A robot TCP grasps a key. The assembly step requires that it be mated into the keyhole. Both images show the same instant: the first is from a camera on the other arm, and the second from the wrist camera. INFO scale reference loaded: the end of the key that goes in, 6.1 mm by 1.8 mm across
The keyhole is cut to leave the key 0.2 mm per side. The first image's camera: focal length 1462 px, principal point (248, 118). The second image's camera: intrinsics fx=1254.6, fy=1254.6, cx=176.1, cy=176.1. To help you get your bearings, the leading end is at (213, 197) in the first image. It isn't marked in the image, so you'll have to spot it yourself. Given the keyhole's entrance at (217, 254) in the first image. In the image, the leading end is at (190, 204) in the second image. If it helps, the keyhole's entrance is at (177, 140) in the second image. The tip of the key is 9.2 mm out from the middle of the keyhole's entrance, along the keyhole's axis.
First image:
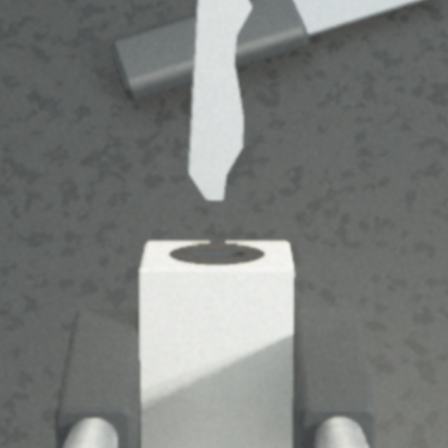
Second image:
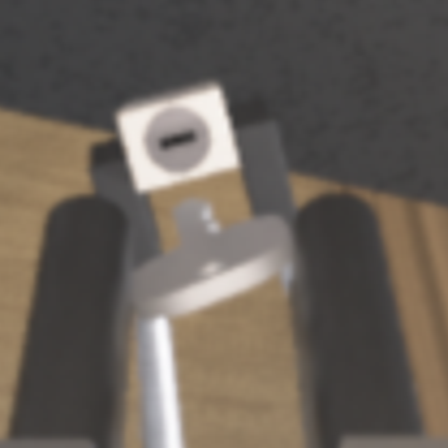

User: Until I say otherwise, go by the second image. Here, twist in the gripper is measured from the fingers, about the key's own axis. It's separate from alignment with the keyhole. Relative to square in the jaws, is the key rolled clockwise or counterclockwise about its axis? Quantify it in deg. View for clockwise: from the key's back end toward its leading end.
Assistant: counterclockwise, 21°
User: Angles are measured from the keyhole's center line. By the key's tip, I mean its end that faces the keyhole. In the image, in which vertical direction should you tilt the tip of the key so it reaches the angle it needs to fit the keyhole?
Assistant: Down
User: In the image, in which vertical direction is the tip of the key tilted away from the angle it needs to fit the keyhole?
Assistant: Up
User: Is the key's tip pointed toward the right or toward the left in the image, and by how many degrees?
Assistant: Toward the left, 4°
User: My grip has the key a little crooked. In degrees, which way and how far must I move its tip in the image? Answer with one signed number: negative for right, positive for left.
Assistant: -4°
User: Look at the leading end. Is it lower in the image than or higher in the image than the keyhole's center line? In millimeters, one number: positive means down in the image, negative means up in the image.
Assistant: +10.0
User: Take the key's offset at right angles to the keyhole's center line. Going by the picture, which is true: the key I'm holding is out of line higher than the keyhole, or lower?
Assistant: lower
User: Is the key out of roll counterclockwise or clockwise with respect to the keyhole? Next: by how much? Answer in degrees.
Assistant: counterclockwise, 7°
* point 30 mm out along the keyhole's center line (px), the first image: (216, 10)
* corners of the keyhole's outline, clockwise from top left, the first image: (190, 251), (243, 251), (243, 256), (190, 256)
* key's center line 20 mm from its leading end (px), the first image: (223, 25)
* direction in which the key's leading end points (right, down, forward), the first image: [-0.06, 0.97, 0.21]
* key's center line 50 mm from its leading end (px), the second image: (214, 278)
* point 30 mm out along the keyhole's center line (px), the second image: (173, 157)
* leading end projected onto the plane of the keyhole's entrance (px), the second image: (191, 197)
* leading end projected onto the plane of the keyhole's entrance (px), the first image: (213, 275)
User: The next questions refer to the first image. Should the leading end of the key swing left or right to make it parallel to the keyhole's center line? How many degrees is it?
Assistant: right, 3°
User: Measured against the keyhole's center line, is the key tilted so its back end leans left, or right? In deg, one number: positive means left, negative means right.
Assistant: -3
